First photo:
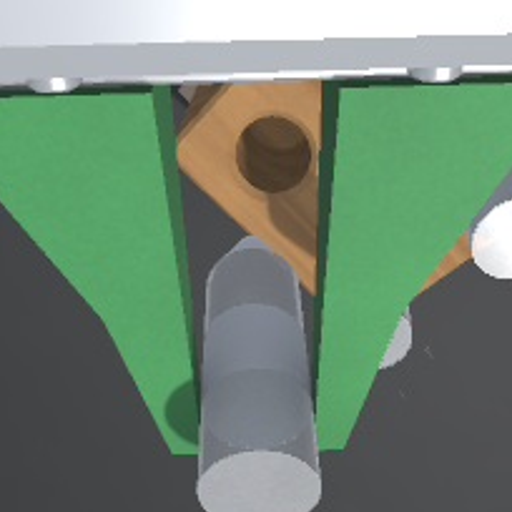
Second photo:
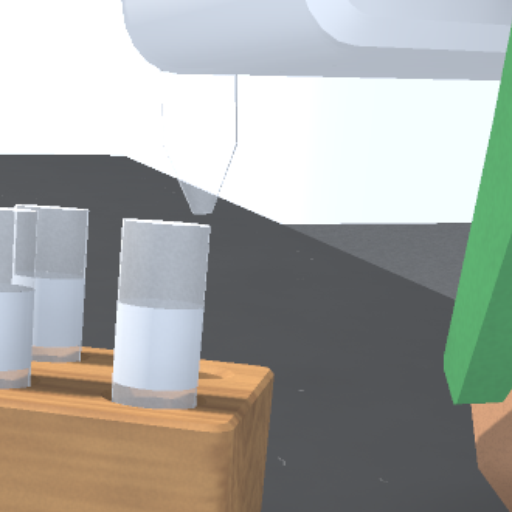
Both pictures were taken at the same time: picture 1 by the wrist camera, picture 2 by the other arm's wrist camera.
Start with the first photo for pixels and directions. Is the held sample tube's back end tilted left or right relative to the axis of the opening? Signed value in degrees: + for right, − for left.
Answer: 6

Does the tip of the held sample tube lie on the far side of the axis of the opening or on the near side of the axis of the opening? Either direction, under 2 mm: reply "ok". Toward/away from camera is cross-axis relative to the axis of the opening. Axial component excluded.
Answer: far side

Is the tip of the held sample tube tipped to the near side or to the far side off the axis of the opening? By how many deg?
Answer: near side, 1 degree
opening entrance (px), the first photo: (272, 158)
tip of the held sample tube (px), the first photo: (251, 244)
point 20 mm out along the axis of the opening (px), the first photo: (267, 191)
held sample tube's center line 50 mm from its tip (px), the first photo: (256, 392)
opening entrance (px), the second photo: (188, 370)
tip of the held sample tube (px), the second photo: (202, 213)
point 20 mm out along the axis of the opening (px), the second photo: (194, 297)
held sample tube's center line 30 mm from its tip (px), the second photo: (199, 96)
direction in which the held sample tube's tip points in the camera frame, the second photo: [0.03, 0.97, 0.24]
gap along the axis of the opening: 42.0 mm
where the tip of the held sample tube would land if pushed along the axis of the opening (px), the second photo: (190, 368)
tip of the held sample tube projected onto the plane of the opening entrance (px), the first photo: (264, 168)
